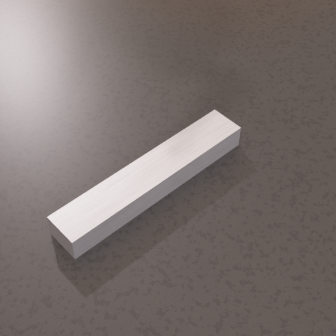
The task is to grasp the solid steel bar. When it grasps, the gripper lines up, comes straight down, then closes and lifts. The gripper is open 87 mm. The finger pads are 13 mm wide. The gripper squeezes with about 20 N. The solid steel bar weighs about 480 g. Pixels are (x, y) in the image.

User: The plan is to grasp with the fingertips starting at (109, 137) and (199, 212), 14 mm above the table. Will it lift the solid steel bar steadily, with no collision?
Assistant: Yes.
